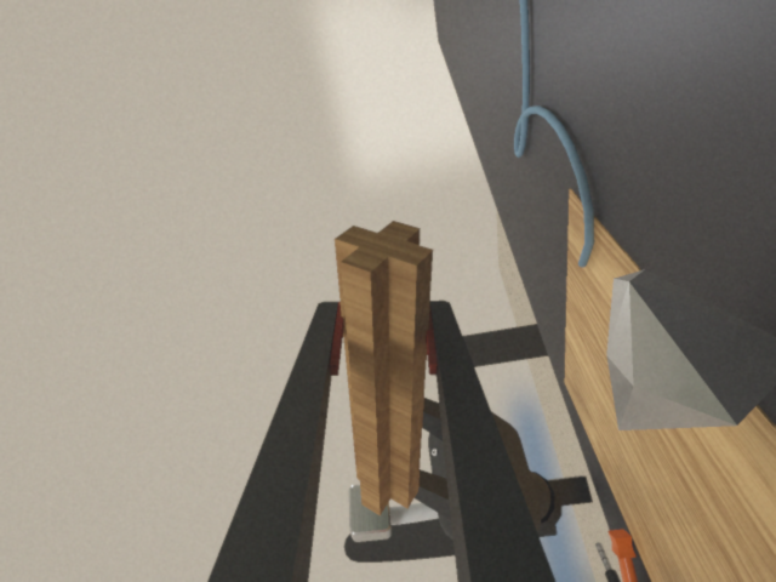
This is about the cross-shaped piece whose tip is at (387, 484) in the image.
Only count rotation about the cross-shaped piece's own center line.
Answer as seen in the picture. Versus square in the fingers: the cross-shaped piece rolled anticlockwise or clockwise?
clockwise
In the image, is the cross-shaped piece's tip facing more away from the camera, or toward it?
away
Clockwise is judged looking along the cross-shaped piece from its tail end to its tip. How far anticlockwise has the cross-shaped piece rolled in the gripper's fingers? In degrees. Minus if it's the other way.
-31.8
